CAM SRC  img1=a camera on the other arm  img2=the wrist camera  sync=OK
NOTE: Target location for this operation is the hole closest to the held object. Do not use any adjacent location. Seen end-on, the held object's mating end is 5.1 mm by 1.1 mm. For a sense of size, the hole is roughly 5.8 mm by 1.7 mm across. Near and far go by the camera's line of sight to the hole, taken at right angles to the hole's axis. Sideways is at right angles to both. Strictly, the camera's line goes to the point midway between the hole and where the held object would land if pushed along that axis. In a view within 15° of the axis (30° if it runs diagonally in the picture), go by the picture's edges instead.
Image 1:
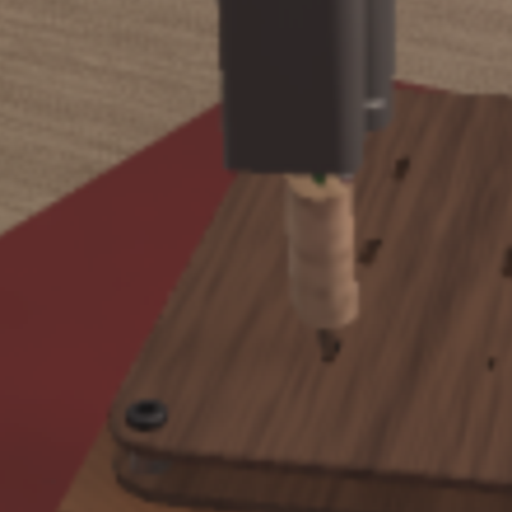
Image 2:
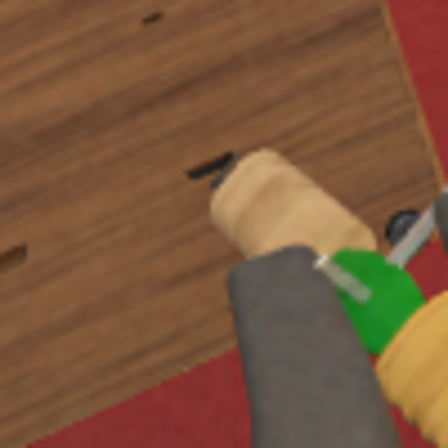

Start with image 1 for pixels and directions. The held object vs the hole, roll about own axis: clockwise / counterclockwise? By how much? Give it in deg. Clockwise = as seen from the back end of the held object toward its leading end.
Counterclockwise, 27 deg
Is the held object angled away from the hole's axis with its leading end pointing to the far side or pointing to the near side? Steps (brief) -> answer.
Leading end at [325, 346]
20 mm back along its center line: [318, 207]
If it were straight, that would be at [321, 201]
The difference has a component of 5.3 px to the near side
At about 3.72 px/mm, that's 5.3 / 3.72 = 1.4 mm
Its back end leans asin(1.4 / 20) = 4° that way, so its leading end points to the far side
Final answer: Far side
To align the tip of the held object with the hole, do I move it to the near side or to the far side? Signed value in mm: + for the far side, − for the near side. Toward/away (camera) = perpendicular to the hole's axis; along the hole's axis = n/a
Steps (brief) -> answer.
Image 1: leading end at [325, 346], hole at [331, 351]
Image 2: leading end at [226, 170], hole at [210, 166]
Let g be the gap along the axis, d the offset away from image 1's camera, and s the offset to the right in image 1
s ≈ -0.8 mm
In image 1 it looks 0.5 mm out along the axis: 0.86 g + 0.51 d = 0.5
In image 2 it looks 1.0 mm across the axis (right is positive): -1.0 d + 0.09 s = 1.0
Solving: g = 1.2 mm, d = -1.1 mm
Final answer: 1.1
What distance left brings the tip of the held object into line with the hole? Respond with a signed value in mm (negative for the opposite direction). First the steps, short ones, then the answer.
Leading end at [325, 346], hole at [331, 351]
Gap along the axis ≈ 1.3 mm
Pushed straight in, it lands at [325, 355]
Its miss has a component of 6.4 px left
Scale that way ≈ 7.99 px/mm
Offset = 6.4 / 7.99 = 0.8 mm
Final answer: -0.8
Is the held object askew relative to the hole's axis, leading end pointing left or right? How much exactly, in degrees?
Right, 1 deg
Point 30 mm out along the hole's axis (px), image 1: [325, 130]
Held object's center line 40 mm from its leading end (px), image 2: [419, 344]
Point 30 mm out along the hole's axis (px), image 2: [322, 297]
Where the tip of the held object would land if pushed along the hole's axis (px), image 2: [222, 166]
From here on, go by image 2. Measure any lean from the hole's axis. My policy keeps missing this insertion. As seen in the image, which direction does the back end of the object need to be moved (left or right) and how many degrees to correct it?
Left, 4 degrees
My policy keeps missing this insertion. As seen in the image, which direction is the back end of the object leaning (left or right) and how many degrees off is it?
Right, 4 degrees
